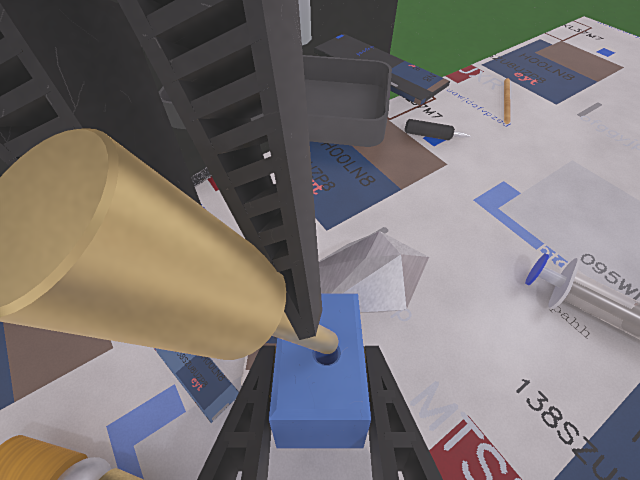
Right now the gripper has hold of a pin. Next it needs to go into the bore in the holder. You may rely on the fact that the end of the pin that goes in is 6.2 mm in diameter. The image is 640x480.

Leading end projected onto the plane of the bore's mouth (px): [327, 345]
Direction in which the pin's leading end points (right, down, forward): [0.35, 0.40, 0.85]
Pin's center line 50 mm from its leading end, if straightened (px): [331, 186]
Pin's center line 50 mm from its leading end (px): [215, 292]
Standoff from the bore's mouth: 1.7 mm
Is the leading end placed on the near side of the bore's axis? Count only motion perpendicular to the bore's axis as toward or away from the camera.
No
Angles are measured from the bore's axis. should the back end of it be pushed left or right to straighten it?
right
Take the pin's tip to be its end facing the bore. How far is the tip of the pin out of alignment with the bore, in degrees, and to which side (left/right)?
19.4 degrees, right
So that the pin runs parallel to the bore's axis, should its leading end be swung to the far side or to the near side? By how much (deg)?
Near side, 23.1°
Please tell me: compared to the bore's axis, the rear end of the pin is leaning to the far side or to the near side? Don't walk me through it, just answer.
Near side
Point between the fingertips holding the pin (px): [271, 333]
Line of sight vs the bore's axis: 29.2°
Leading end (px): [327, 342]
